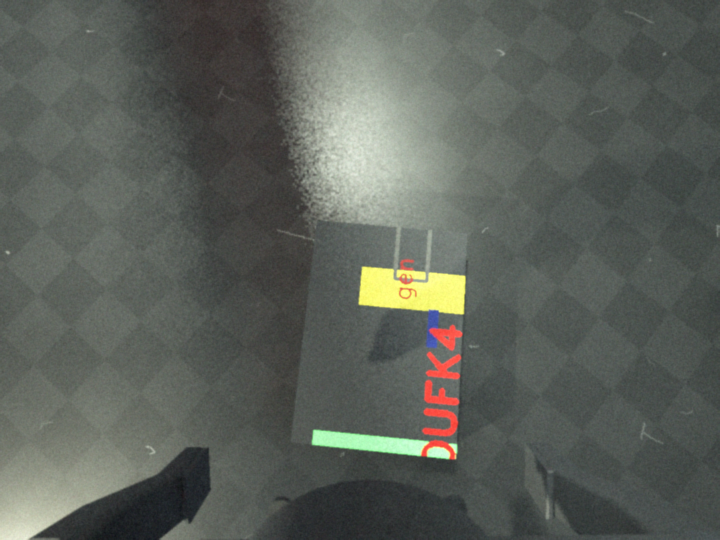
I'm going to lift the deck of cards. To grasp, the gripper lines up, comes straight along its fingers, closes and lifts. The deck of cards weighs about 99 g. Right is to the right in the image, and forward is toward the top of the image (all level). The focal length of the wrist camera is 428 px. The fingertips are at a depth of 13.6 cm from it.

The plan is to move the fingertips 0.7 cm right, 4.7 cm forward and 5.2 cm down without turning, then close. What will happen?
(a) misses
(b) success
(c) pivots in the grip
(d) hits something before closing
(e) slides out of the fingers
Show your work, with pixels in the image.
Open fingertips: [271, 329] and [490, 325]
Their height above the table: 0.7 cm
Way in: clear.
The fingers overlap it by 1.4 cm from their tips.
Width at the pads: 6.9 cm
Once gripped, the pads press on it about 5° from head-on.
Weight: about 99 g
Center of mass: [381, 334]
The pads can hold that.
Answer: b

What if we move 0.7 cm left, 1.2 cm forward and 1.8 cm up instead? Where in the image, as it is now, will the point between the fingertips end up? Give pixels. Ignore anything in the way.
[342, 436]

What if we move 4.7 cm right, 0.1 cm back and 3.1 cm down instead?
[487, 449]

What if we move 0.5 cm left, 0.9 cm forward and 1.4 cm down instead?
[351, 428]

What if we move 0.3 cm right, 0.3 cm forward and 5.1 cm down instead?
[374, 427]

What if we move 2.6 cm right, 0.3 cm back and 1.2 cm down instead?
[443, 466]

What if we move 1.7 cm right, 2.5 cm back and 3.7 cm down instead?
[411, 509]
